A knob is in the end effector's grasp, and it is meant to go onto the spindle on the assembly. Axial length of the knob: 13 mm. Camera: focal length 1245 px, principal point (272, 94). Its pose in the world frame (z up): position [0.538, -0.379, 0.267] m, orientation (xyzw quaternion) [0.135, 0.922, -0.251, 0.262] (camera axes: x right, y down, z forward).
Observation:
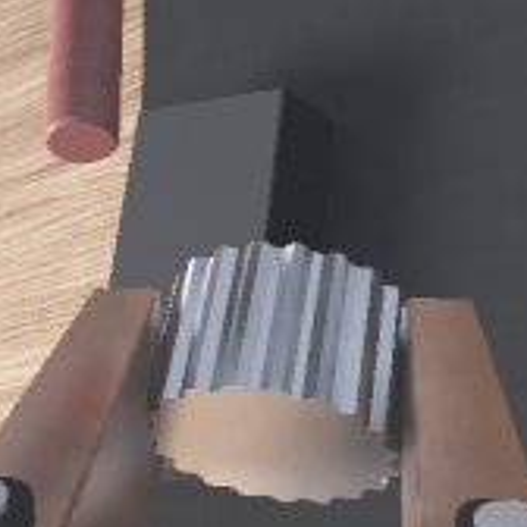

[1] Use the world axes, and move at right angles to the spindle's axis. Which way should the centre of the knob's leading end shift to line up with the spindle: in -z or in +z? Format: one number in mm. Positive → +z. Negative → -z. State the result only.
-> 21.2
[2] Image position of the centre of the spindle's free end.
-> (81, 143)
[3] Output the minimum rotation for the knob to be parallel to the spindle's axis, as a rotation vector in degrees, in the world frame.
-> [-6, -2, 10]
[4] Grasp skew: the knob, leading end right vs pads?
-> Yes
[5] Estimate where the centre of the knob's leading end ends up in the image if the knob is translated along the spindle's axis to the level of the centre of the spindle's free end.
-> (286, 224)
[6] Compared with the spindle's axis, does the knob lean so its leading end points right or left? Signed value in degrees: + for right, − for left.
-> 12
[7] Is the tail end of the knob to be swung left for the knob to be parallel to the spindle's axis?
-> No
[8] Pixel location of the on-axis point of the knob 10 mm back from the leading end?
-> (276, 411)
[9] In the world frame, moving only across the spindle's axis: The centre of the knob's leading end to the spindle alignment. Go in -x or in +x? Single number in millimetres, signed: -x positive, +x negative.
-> -7.0
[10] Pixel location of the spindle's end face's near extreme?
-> (78, 122)
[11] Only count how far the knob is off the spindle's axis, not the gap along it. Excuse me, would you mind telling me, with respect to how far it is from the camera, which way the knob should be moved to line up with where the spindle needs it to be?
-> Nearer the camera
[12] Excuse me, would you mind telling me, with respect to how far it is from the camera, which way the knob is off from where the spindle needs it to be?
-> Too far from the camera
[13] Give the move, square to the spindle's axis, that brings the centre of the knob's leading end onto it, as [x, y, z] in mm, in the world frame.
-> [7.0, -3.0, 21.2]
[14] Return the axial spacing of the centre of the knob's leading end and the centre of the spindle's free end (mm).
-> 9.3
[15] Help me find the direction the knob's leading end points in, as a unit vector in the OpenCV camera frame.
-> [0.15, -0.76, 0.63]
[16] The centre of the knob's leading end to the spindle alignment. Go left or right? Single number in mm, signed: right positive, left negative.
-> -18.4
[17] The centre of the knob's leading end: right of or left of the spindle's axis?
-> Right
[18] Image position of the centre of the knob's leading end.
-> (292, 309)
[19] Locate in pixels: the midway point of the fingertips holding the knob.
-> (281, 385)
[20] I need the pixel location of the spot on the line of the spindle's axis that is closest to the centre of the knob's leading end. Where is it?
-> (76, 233)
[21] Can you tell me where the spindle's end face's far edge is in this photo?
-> (83, 163)
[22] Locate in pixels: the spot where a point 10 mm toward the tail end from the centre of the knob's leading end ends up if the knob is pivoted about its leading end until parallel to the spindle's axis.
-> (300, 412)
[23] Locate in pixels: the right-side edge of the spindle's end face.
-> (114, 143)
